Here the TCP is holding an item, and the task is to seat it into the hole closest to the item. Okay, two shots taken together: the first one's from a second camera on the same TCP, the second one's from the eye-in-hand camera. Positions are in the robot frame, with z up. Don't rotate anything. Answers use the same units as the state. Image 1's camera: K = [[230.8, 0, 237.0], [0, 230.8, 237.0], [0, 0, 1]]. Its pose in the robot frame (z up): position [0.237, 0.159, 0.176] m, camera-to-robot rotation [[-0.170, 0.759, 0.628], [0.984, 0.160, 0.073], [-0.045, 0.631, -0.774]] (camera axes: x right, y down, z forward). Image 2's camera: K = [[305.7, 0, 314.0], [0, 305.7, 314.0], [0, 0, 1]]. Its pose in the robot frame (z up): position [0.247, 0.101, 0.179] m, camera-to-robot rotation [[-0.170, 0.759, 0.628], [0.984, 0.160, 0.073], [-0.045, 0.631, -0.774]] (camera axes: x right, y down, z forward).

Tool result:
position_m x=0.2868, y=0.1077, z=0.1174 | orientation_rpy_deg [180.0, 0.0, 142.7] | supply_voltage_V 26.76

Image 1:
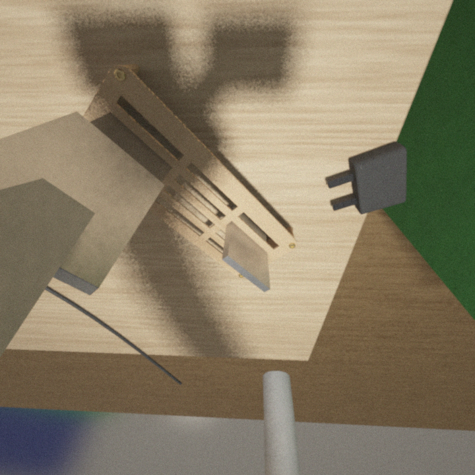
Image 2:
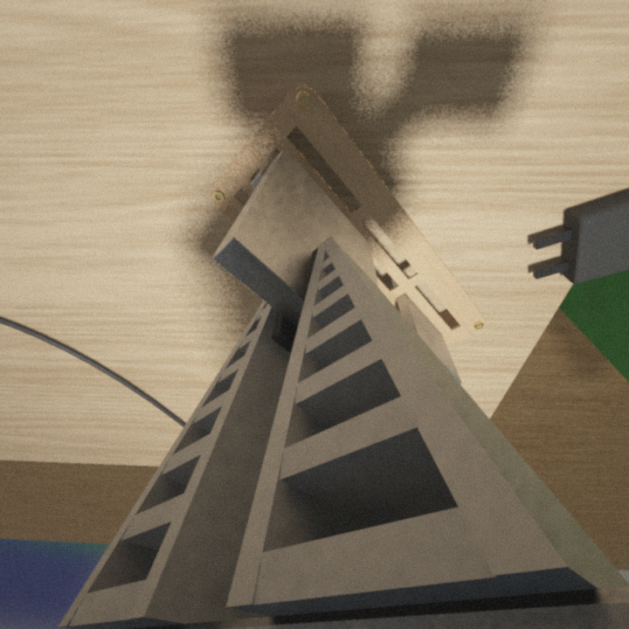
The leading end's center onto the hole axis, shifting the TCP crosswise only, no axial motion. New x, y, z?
x=0.2870, y=0.1076, z=0.1174
